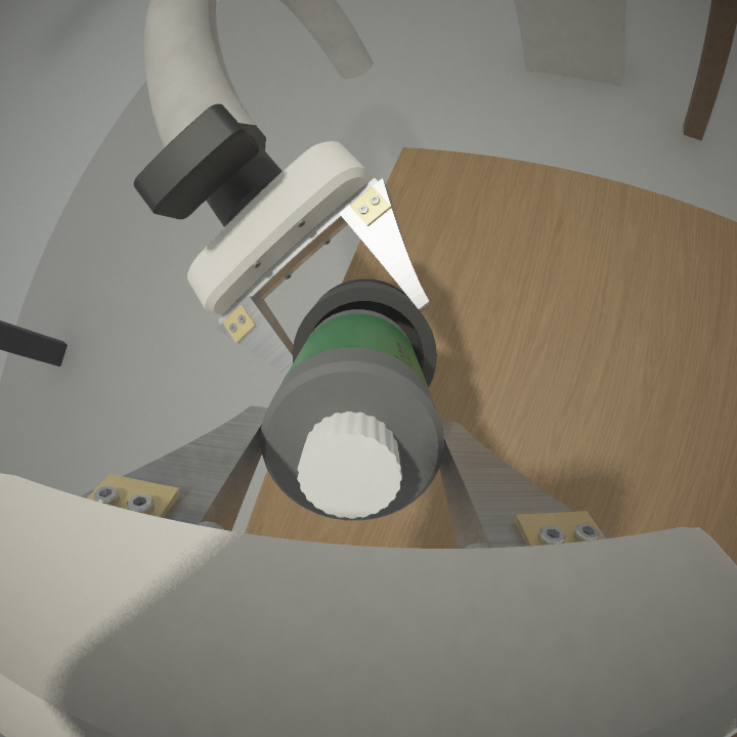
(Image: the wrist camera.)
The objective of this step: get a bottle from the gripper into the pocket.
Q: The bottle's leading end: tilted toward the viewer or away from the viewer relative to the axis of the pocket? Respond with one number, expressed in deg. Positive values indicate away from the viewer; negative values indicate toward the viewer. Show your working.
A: If it were straight, the bottle would be seen about 18° from end-on
It's seen about 18° from end-on
Its tail end leans 18 - 18 = 0°
Answer: 0

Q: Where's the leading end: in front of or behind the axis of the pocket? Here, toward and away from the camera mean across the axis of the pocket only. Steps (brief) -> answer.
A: Leading end at [358, 364], pocket at [364, 359]
Gap along the axis ≈ 10.9 mm
Pushed straight in, it lands at [358, 357]
Its miss has a component of 2.4 px toward the viewer
Scale that way ≈ 1.96 px/mm
Offset = 2.4 / 1.96 = 1.2 mm
Answer: In front

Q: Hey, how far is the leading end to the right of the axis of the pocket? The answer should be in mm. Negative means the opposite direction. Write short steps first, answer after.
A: Leading end at [358, 364], pocket at [364, 359]
Gap along the axis ≈ 10.9 mm
Pushed straight in, it lands at [358, 357]
Its miss has a component of 5.7 px to the left
Scale that way ≈ 2.05 px/mm
Offset = 5.7 / 2.05 = 2.8 mm
Answer: -2.8

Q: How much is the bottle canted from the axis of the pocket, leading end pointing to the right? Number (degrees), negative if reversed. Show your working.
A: Leading end at [358, 364]
50 mm back along its center line: [354, 409]
If it were straight, that would be at [354, 409]
The difference has a component of 0.0 px to the left
At about 2.93 px/mm, that's 0.0 / 2.93 = 0.0 mm
Its tail end leans asin(0.0 / 50) = 0° that way
Answer: 0
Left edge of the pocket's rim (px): [305, 356]
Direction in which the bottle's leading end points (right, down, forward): [0.00, -0.32, 0.95]
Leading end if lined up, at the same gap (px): [364, 366]
